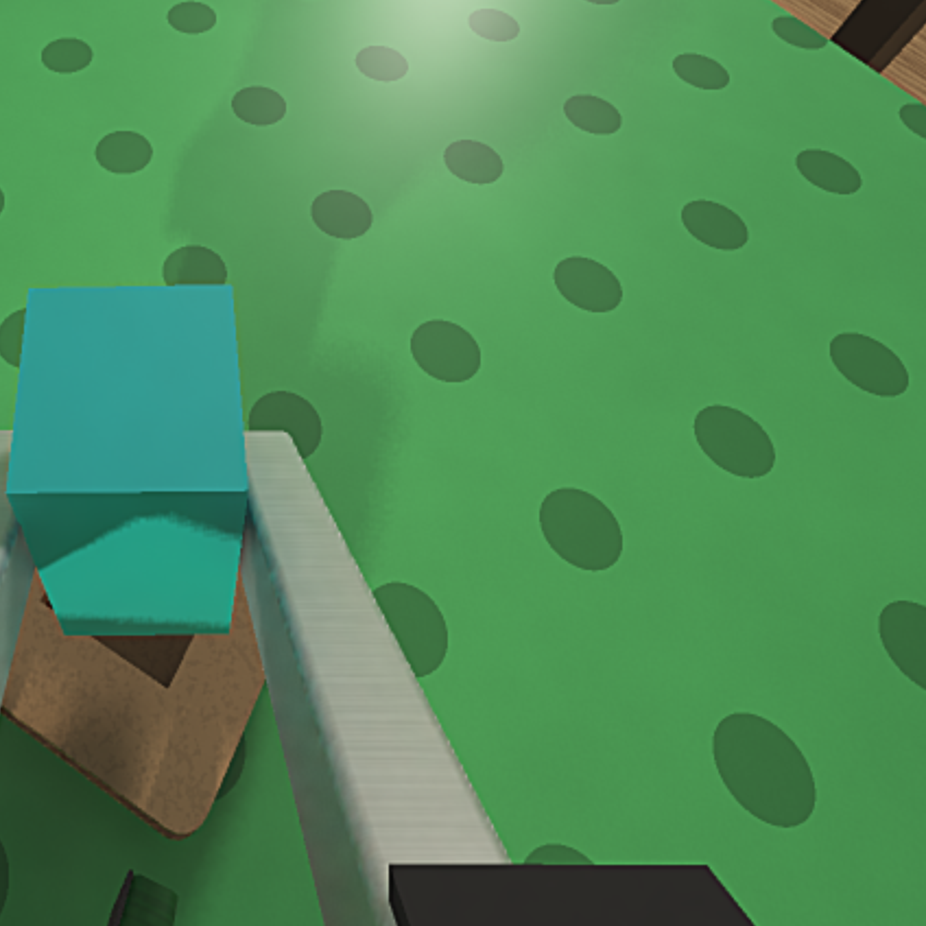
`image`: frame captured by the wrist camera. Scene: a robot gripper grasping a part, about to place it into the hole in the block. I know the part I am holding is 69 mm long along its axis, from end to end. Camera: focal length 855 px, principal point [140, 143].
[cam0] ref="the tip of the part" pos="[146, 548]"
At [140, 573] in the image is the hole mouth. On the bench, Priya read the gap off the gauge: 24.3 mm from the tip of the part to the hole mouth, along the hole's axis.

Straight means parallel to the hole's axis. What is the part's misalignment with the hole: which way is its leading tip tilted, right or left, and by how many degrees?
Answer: Right, 3 degrees

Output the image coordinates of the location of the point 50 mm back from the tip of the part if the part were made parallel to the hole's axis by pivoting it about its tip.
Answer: [149, 448]

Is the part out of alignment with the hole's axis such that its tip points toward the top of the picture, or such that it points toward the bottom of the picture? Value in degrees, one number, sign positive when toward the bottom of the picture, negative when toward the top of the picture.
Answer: 2

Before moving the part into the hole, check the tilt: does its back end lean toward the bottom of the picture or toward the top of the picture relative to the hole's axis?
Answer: Up

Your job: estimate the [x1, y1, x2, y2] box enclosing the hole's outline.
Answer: [39, 473, 237, 689]

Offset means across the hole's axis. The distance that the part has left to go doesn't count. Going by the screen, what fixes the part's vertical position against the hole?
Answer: Bring it higher

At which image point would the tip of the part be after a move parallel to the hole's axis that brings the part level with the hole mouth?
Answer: [145, 582]

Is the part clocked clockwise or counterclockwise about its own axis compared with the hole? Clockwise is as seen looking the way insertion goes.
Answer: Counterclockwise

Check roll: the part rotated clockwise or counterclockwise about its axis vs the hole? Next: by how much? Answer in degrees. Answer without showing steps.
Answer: Counterclockwise, 30 deg

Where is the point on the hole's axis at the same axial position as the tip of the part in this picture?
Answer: [141, 538]

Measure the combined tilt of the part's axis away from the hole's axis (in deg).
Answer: 3 deg
